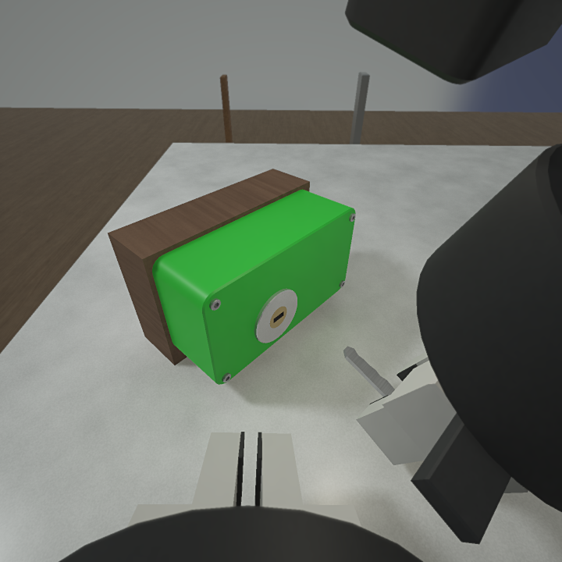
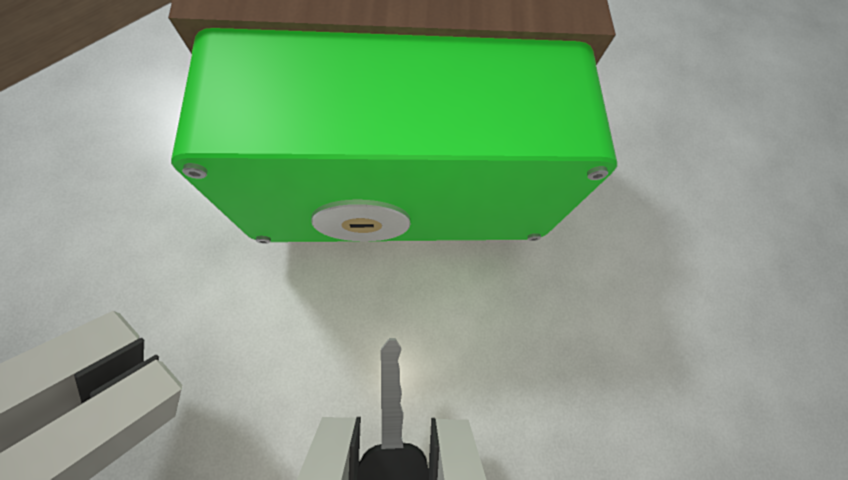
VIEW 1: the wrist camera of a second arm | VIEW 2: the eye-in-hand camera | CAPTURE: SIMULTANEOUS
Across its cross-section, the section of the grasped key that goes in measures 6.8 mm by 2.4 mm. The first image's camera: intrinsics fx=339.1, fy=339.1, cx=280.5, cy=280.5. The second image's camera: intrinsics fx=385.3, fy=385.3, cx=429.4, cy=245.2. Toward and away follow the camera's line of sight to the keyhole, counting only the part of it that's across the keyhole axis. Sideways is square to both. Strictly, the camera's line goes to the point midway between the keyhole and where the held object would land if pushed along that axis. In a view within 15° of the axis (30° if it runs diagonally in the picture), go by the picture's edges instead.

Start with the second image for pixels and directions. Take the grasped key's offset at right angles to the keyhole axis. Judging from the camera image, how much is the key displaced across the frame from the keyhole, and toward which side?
9.4 mm toward the right

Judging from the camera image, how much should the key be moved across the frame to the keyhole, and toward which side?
9.4 mm toward the left

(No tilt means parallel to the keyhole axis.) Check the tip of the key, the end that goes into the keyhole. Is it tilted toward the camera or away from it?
Toward the camera

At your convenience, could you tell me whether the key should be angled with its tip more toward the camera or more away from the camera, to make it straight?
Away

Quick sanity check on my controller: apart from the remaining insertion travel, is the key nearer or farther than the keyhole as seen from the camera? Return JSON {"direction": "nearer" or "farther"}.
{"direction": "farther"}

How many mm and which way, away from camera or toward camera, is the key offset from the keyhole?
3.3 mm away from the camera.
